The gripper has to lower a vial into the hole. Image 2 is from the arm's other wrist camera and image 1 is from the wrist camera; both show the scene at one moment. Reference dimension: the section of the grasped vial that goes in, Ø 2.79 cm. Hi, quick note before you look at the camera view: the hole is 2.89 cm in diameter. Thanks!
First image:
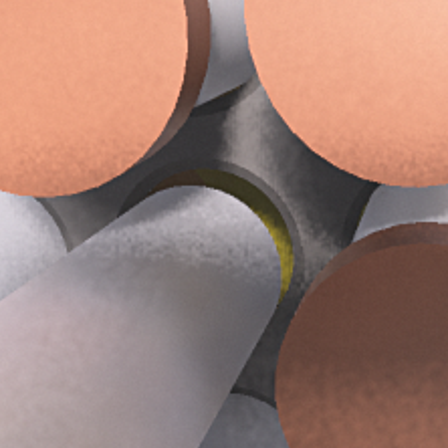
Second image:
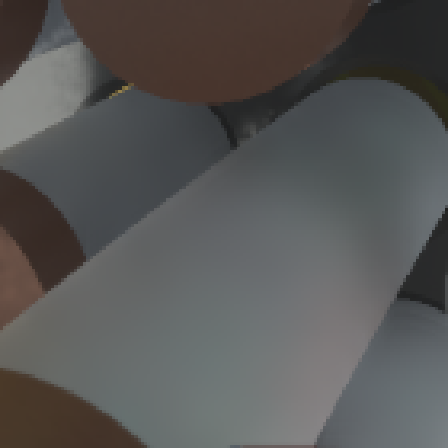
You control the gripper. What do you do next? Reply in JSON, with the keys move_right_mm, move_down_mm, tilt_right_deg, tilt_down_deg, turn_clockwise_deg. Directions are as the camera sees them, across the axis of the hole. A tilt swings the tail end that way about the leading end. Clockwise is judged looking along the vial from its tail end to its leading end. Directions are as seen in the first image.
{"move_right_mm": -0.1, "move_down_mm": -0.4, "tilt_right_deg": 0, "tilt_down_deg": 0, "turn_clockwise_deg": 0}
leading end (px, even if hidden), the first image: [198, 271]
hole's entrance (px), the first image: [208, 257]
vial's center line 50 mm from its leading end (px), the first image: [120, 358]
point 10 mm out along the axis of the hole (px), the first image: [196, 270]
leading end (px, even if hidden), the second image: [366, 165]
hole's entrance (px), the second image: [378, 155]
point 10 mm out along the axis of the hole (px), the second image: [365, 169]
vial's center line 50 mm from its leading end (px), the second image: [282, 259]
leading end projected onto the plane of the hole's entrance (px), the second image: [377, 153]
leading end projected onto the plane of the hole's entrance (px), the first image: [208, 260]
